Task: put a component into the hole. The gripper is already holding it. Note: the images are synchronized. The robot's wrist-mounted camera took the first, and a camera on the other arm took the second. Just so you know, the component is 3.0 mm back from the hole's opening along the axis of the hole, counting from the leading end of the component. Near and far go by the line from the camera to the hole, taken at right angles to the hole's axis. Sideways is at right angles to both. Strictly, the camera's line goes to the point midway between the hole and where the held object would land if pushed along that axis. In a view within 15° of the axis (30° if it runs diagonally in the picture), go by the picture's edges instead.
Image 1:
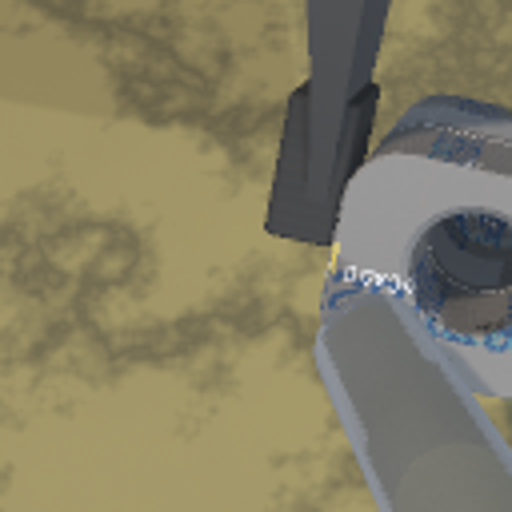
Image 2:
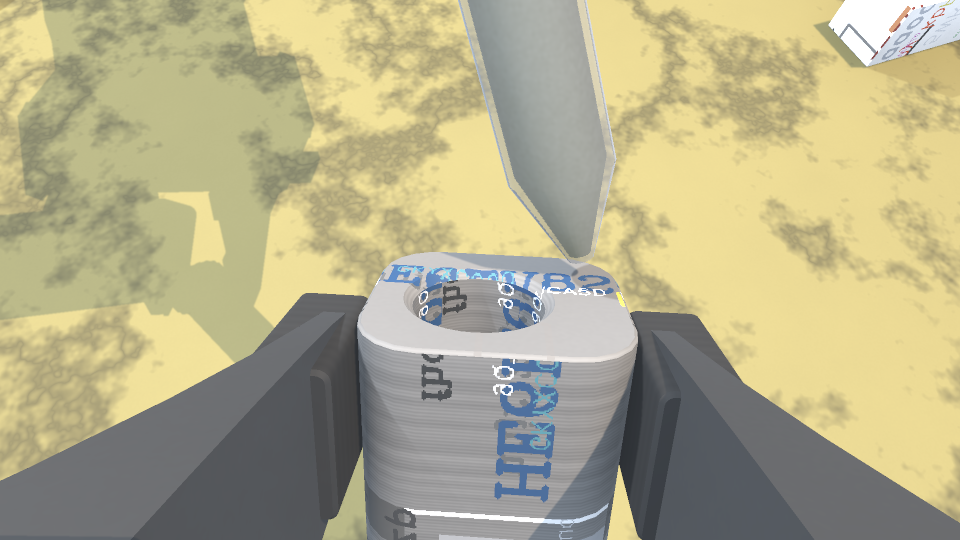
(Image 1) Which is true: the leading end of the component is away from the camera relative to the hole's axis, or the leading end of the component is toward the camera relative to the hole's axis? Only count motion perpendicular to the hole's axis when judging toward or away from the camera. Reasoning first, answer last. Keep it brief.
Image 1: tip at x=355, y=318, hole at x=472, y=276
Image 2: tip at x=580, y=257, hole at x=479, y=296
Let g be the gap along the axis, d the offset away from image 1's camera, and s the offset to the right in image 1
s ≈ -12.1 mm
In image 1 it looks 10.5 mm out along the axis: 0.28 g + 0.96 d + 0.1 s = 10.5
In image 2 it looks 6.2 mm out along the axis: 0.91 g + 0.41 d + 0.09 s = 6.2
Solving: g = 2.9 mm, d = 11.4 mm
=> away
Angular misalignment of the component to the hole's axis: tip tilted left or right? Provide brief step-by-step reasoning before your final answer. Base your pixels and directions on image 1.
Tip at x=355, y=318
50 mm back along its center line: x=428, y=451
If it were straight, that would be at x=282, y=452
The difference has a component of 133.3 px right
At about 9.3 px/mm, that's 133.3 / 9.3 = 14.3 mm
Its tail end leans asin(14.3 / 50) = 17° that way, so its tip points left
=> left
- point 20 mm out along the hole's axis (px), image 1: x=458, y=318
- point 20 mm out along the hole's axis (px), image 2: x=485, y=145
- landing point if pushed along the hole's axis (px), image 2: x=578, y=277
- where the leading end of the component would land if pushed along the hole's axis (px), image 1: x=358, y=312
